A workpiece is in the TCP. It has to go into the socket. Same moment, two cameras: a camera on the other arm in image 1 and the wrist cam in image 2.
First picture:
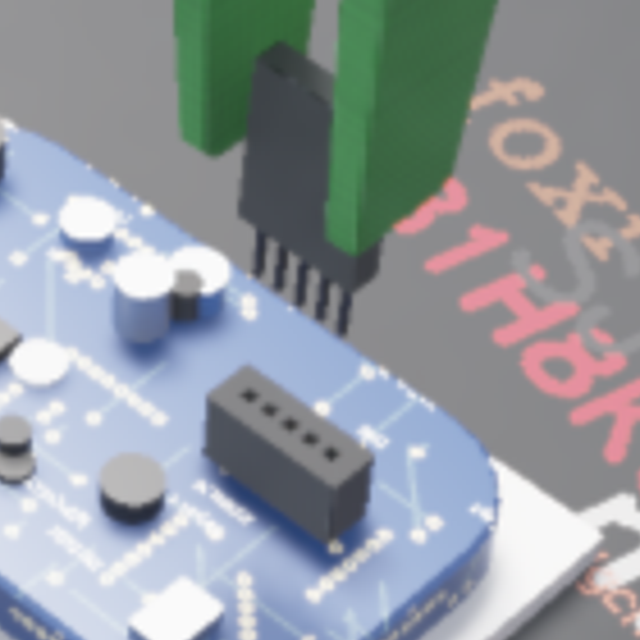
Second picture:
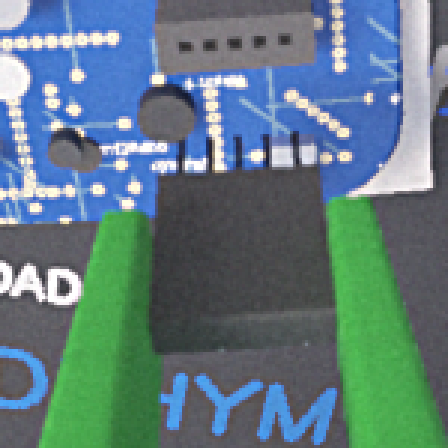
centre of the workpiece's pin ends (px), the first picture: [299, 304]
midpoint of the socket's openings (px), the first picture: [290, 424]
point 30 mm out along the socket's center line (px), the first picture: [314, 195]
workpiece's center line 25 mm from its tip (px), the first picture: [325, 101]
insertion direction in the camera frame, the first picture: [-0.01, 0.76, 0.64]
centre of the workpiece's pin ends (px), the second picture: [238, 139]
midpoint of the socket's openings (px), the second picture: [235, 44]
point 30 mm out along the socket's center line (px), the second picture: [237, 220]
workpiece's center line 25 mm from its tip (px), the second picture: [244, 318]
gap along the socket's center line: 17 mm
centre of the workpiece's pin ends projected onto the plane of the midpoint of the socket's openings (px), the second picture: [237, 49]
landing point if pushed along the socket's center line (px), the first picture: [286, 428]
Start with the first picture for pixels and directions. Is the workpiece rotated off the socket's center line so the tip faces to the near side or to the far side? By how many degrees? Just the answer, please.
near side, 0.4 deg
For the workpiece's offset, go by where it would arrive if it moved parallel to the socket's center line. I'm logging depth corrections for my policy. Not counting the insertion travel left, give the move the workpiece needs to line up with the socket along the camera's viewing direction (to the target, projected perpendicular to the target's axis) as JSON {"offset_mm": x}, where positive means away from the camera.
{"offset_mm": 1}
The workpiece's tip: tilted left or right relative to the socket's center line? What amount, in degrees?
left, 0.9 deg
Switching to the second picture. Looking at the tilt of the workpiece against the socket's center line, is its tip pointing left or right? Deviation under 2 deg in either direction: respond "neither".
neither
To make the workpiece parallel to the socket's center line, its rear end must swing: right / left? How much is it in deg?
left, 0.4 deg
